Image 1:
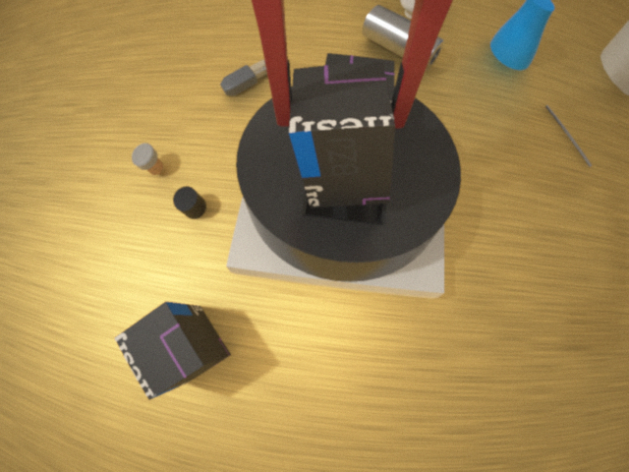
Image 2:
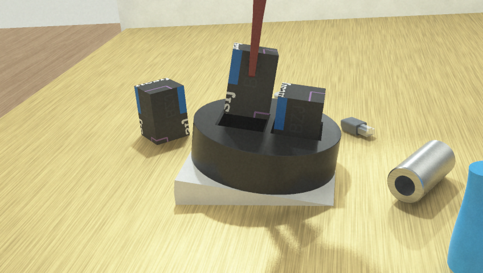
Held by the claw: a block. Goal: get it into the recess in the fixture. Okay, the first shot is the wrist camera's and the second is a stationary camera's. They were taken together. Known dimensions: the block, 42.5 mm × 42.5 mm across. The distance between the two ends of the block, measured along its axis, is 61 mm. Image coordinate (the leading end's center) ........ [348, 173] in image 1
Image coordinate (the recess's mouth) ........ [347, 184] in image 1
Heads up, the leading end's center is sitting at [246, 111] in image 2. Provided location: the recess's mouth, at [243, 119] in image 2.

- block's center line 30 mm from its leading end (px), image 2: [250, 81]
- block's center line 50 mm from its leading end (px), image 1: [341, 110]
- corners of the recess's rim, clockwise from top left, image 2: [225, 108], [268, 114], [262, 131], [217, 124]
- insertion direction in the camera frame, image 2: [-0.09, 0.91, 0.41]
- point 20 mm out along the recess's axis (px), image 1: [350, 165]
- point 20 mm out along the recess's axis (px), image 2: [245, 100]
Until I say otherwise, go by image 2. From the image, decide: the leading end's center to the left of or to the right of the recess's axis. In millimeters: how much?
right, 1.7 mm
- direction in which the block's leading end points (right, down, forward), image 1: [0.14, 0.43, 0.89]
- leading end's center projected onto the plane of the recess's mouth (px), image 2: [245, 119]
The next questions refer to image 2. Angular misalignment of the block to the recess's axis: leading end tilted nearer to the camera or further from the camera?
nearer
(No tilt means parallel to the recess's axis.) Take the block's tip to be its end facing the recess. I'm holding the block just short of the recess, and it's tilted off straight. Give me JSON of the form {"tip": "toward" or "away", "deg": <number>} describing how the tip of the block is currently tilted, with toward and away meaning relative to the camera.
{"tip": "toward", "deg": 8}
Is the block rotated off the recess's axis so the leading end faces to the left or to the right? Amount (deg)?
left, 3°
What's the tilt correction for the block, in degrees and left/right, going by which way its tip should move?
3° right
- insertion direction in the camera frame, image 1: [0.00, 0.39, 0.92]
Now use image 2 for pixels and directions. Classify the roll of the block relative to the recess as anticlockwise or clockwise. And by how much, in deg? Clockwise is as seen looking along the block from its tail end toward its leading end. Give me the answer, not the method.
anticlockwise, 7°
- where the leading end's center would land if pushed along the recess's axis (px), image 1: [347, 181]
